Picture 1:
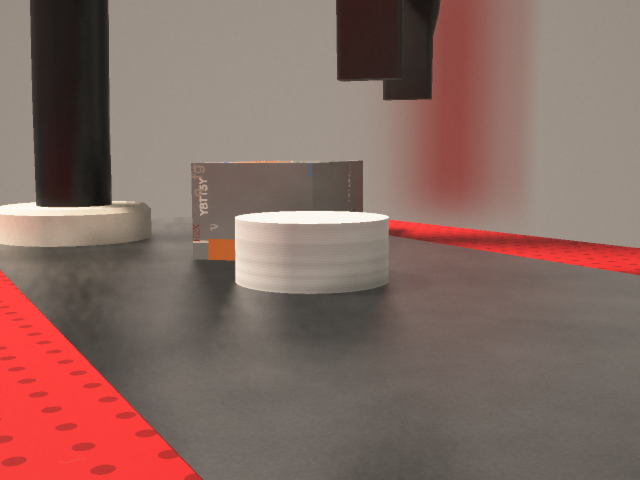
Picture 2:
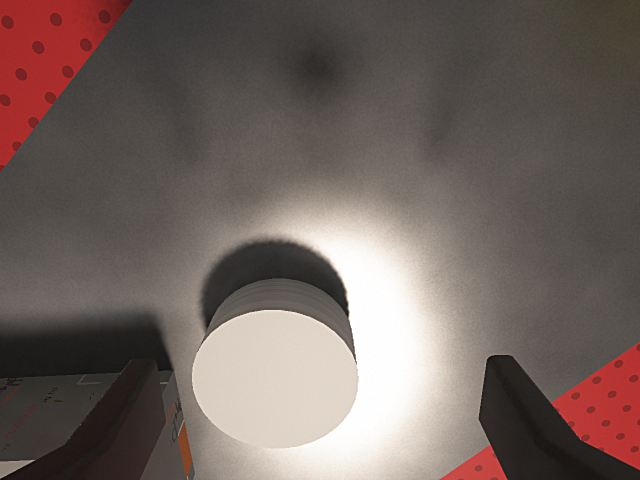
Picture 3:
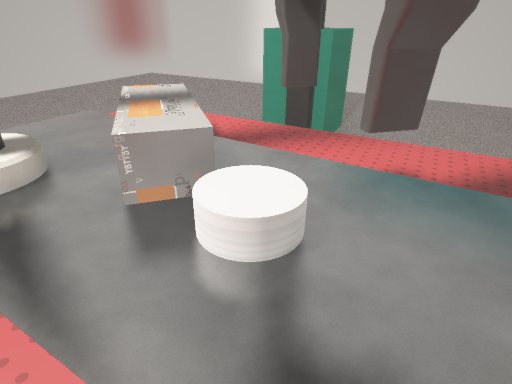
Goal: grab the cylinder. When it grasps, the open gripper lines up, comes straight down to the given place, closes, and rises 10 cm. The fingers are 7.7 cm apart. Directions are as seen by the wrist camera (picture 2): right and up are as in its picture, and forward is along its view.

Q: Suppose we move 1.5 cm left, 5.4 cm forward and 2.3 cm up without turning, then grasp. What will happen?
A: A finger catches its edge, and pushes it aside.

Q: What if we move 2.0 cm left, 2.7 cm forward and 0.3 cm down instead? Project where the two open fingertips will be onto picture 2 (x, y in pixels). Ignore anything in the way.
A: (127, 372) and (383, 369)

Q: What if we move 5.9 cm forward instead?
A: (217, 338) and (424, 336)

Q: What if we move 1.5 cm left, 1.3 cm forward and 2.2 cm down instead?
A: (124, 458) and (409, 456)

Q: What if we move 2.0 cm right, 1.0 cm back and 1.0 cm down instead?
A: (235, 455) and (590, 452)

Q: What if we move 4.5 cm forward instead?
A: (208, 348) and (434, 345)

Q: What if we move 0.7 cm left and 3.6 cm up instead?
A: (132, 245) and (453, 242)

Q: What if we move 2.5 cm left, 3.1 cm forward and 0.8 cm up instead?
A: (116, 333) and (365, 331)
